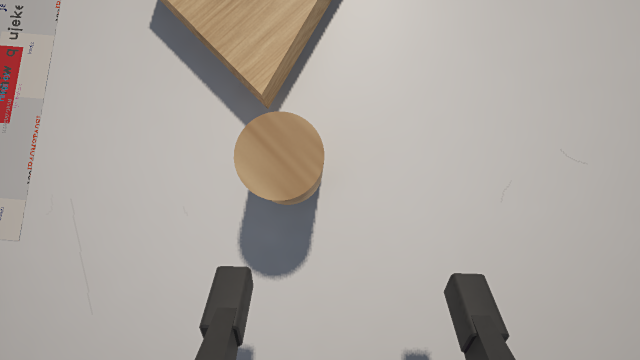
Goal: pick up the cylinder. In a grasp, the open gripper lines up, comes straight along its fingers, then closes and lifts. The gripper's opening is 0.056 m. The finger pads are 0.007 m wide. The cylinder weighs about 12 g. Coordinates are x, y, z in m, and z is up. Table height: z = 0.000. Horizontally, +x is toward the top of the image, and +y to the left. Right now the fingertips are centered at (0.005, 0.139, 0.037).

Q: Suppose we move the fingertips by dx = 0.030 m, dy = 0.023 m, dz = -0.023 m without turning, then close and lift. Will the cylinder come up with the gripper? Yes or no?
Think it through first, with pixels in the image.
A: Open fingertips: (201, 181) and (355, 186)
Their height above the table: 0.014 m
Way in: clear.
The fingers overlap it by 0.013 m from their tips.
Width at the pads: 0.025 m
Once gripped, the pads press on it about 20° from head-on.
Weight: about 12 g
Center of mass: (284, 163)
The pads can hold that.
Answer: Yes
